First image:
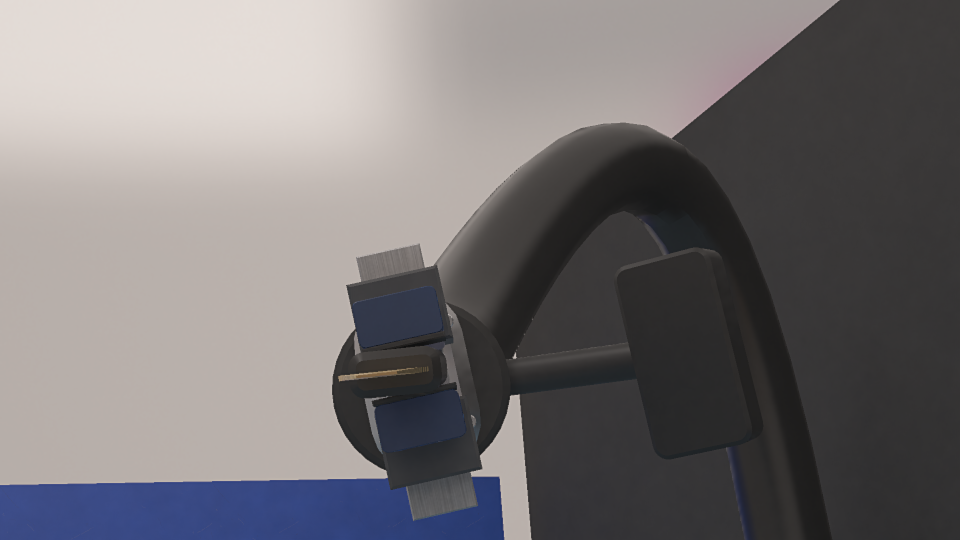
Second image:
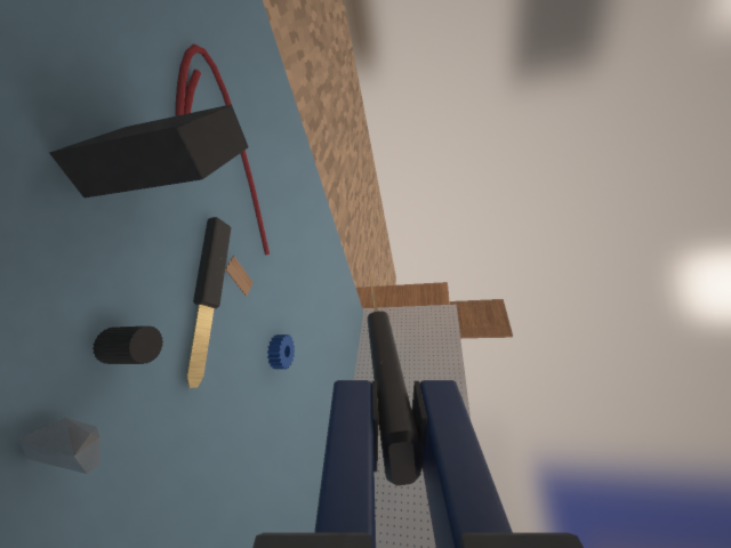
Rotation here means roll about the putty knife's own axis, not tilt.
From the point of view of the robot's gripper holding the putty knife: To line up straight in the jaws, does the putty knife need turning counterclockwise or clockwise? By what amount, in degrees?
Clockwise, 7°

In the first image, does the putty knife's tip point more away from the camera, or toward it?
Toward

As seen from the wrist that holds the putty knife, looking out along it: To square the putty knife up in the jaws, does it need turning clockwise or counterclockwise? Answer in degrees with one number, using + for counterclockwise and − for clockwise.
-7

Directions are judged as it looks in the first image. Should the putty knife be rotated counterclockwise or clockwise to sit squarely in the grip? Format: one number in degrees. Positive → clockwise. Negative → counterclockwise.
-7

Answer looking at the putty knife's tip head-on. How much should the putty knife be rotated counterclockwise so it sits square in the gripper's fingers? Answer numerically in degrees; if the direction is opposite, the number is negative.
7
